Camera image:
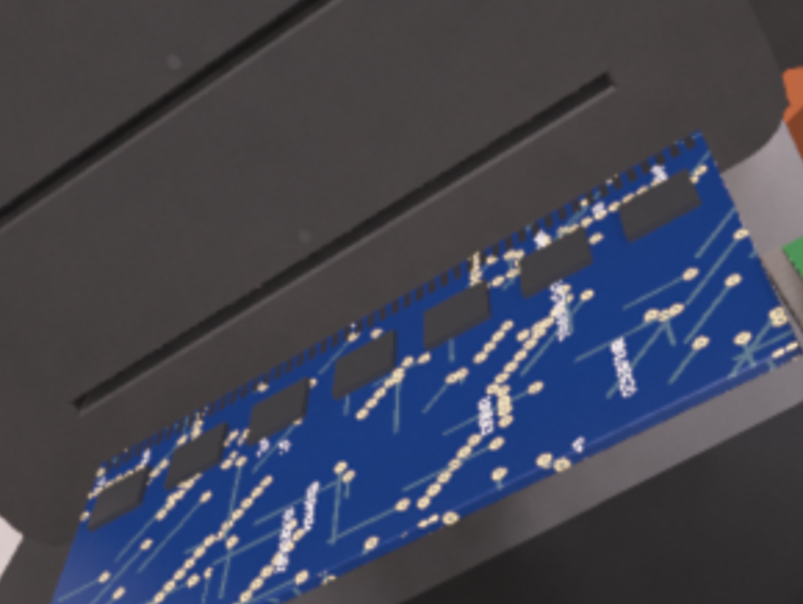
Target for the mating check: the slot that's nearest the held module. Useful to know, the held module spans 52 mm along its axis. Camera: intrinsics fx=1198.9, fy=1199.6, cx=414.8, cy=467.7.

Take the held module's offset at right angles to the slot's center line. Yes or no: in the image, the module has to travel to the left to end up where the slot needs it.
Yes
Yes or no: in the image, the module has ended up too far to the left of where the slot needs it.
No
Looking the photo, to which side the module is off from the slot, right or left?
Right
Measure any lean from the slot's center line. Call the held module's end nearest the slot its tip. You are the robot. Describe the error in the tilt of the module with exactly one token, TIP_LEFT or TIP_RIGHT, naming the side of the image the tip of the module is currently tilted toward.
TIP_RIGHT
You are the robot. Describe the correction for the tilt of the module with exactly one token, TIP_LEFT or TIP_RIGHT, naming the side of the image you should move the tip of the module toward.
TIP_LEFT
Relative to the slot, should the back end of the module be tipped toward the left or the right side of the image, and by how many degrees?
Toward the right side, 3 degrees
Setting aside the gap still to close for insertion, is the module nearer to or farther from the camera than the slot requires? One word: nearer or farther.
nearer
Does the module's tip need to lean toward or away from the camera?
It needs to lean away from the camera.
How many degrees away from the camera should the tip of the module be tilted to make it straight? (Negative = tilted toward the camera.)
2°
